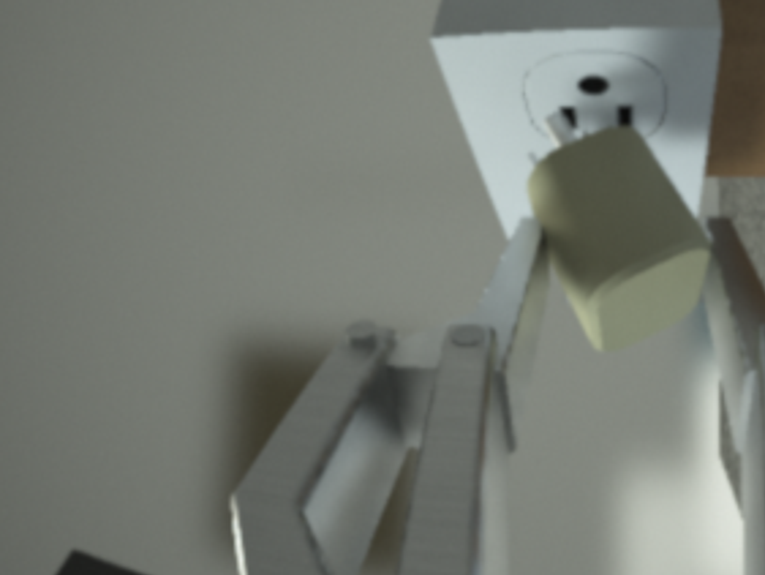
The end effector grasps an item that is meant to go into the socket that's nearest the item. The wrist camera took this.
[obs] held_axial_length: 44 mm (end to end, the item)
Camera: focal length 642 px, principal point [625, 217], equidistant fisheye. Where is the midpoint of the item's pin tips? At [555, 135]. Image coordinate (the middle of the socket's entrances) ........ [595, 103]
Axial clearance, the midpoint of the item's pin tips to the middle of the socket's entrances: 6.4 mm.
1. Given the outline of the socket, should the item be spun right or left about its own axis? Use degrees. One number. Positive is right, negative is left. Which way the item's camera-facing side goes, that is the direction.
-2
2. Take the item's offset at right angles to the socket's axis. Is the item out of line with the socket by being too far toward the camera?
No
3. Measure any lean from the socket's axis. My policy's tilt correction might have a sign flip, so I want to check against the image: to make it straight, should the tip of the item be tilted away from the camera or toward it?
The tip should be tilted toward the camera.
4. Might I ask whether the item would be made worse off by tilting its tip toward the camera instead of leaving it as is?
No
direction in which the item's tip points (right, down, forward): [-0.46, -0.77, 0.44]
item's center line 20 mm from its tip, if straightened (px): [549, 215]
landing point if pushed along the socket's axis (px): [557, 112]
